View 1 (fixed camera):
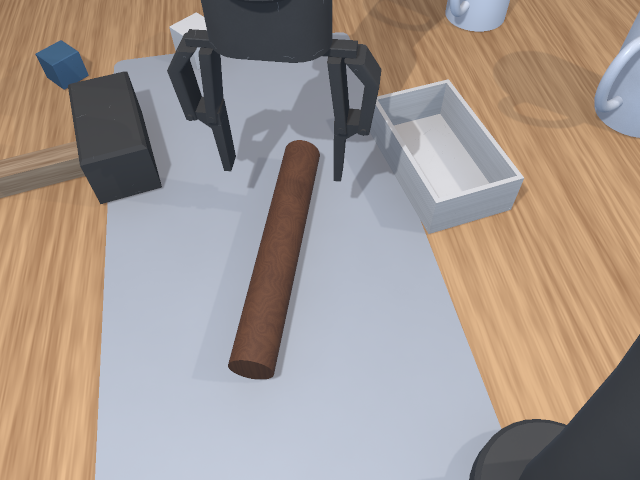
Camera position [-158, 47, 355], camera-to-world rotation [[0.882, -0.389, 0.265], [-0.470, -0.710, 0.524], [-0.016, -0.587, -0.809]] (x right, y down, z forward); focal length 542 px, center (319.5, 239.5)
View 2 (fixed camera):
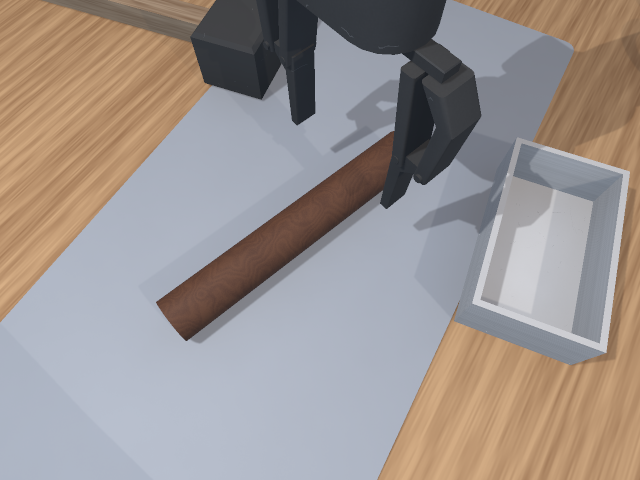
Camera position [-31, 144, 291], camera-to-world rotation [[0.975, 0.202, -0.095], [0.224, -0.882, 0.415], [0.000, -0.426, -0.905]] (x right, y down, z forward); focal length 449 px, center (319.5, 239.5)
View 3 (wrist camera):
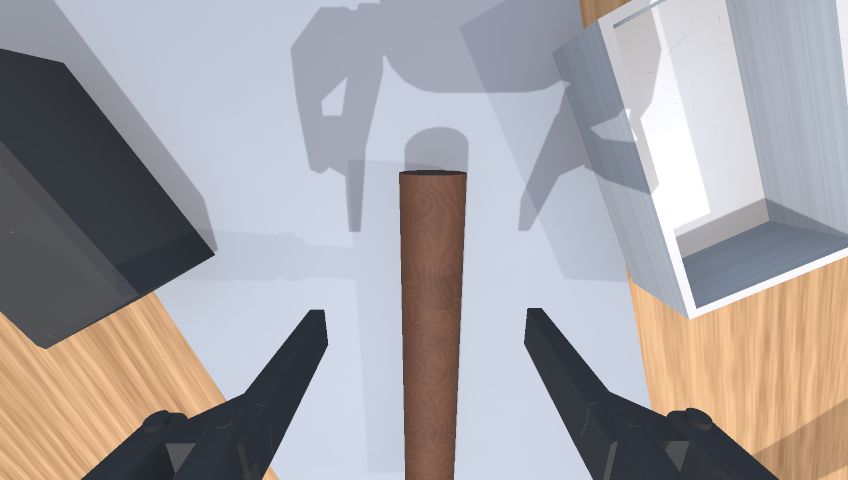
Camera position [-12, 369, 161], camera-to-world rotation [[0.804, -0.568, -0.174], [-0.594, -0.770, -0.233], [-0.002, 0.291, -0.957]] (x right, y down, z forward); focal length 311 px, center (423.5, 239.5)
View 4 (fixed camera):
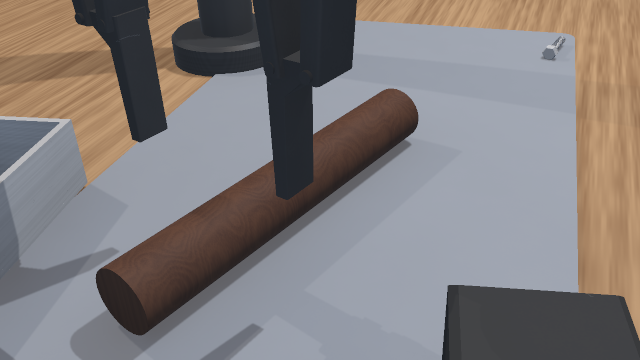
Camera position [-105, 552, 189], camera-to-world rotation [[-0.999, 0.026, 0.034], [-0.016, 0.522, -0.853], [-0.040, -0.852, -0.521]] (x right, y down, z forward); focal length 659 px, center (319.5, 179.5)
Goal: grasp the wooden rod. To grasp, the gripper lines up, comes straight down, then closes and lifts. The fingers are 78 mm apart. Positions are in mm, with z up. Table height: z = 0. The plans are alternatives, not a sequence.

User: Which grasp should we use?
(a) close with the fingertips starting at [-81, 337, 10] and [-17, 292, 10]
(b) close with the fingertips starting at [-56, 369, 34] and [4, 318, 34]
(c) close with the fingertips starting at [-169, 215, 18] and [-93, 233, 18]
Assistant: (a)
